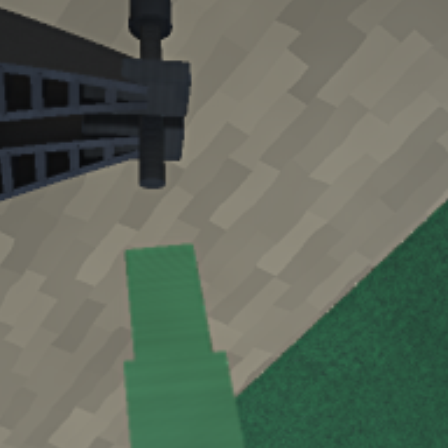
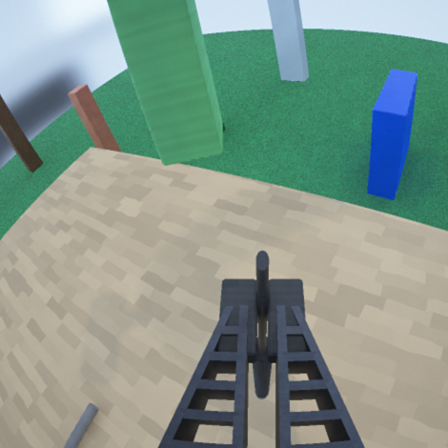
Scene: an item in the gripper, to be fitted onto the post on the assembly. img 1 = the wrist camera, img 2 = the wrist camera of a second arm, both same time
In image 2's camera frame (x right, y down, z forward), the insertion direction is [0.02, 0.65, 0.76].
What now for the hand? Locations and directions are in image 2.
Tilt the item's rear end 7 degrees to the right and 5 degrees toward the viewer, pivoting on its leading end. Twist it 6 degrees clockwise, as seen from its rear end. Shift the item 9.4 mm to the right and 1.5 mm toward the viewer. Then slide it straight on.
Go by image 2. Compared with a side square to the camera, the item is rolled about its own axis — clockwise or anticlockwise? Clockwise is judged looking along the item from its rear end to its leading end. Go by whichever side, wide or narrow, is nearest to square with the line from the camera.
clockwise
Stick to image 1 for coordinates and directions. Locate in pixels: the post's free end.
[152, 183]
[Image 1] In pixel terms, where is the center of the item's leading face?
[160, 265]
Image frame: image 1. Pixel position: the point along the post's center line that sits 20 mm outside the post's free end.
[153, 264]
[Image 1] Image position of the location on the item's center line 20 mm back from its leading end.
[173, 363]
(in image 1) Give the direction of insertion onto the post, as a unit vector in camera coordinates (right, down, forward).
[-0.05, -0.87, 0.49]
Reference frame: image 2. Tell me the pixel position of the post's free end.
[262, 260]
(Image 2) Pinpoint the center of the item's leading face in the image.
[194, 142]
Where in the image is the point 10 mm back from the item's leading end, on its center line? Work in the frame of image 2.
[176, 77]
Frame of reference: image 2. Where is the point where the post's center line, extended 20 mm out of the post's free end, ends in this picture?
[262, 186]
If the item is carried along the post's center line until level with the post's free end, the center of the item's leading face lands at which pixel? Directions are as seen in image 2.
[216, 259]
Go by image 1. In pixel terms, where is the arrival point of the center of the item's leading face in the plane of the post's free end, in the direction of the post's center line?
[157, 145]
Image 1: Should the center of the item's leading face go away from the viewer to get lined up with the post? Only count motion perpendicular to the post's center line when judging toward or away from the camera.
yes
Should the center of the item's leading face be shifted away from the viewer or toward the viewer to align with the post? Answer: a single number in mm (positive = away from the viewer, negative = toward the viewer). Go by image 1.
9.5
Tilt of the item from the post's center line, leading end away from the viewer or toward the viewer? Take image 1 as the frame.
away
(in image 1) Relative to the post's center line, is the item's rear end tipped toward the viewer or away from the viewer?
toward
